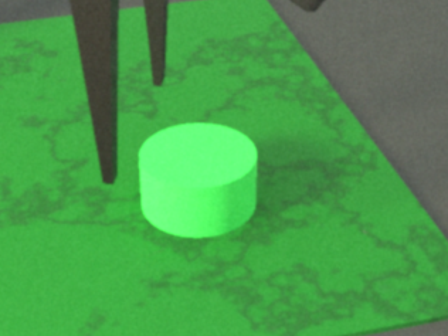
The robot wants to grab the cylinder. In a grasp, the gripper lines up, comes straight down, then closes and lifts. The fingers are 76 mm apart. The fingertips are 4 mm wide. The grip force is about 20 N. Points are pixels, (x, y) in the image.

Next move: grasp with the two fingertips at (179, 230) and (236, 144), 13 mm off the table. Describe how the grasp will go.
It's held firmly, and lifts cleanly.
